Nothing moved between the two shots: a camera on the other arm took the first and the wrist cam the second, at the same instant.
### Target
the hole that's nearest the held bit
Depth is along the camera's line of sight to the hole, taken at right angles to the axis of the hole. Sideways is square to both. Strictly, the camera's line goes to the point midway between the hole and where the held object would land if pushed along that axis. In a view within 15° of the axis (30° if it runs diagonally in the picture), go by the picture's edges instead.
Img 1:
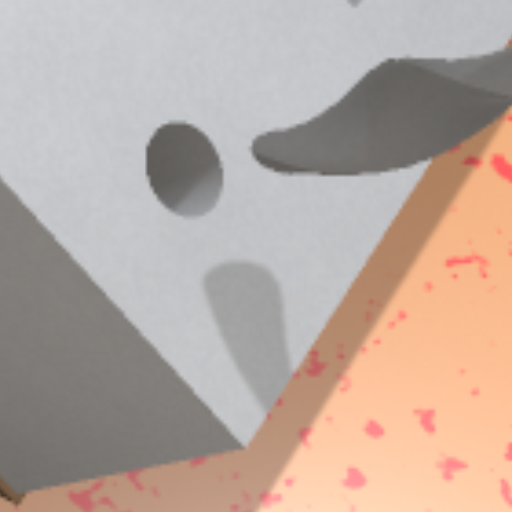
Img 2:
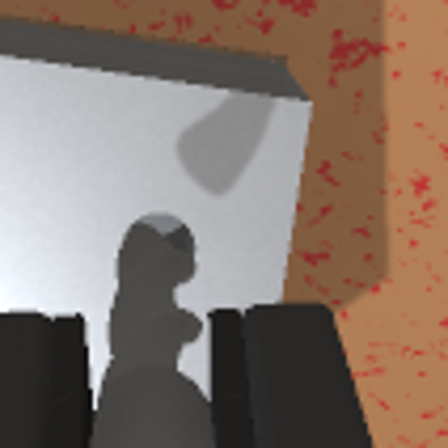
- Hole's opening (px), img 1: (184, 169)
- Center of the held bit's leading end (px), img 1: (288, 152)
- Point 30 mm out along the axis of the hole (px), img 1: (427, 71)
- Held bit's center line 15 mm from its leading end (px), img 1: (419, 105)
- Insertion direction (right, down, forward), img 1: [-0.51, 0.15, 0.85]
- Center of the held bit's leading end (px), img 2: (156, 253)
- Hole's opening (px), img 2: (158, 248)
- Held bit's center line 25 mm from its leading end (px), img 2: (155, 317)
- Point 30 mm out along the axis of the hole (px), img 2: (160, 330)
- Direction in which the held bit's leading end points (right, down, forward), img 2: [0.06, -0.04, 1.00]
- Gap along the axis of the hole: 11.3 mm
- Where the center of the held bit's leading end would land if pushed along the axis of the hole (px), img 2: (156, 228)
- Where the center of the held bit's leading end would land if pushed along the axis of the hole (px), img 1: (205, 184)
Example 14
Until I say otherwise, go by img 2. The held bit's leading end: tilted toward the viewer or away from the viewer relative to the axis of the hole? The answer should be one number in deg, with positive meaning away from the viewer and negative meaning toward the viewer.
+2
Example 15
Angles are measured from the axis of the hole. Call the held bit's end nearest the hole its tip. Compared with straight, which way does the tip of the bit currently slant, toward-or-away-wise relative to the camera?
Away from the camera
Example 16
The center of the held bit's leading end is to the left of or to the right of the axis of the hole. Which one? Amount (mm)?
0.2 mm left
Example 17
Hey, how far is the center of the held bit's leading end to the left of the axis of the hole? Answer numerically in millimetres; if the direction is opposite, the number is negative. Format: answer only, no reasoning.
+0.2
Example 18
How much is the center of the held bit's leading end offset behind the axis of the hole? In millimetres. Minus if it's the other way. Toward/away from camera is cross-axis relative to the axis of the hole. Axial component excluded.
-2.6
